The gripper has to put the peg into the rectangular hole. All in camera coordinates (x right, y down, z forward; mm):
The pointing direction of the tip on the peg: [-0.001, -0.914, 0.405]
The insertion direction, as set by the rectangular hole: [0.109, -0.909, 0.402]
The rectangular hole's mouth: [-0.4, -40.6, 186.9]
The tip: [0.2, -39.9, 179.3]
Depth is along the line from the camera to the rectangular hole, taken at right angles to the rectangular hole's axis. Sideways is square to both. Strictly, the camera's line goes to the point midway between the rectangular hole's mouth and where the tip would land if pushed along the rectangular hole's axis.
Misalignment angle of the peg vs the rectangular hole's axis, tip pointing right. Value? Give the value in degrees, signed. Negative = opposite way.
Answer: -6

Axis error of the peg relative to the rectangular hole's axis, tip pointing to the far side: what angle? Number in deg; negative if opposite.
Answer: 1

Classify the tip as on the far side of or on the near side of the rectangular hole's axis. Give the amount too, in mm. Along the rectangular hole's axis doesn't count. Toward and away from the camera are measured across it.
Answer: near side, 7 mm

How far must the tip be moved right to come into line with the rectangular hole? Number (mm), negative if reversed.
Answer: 0
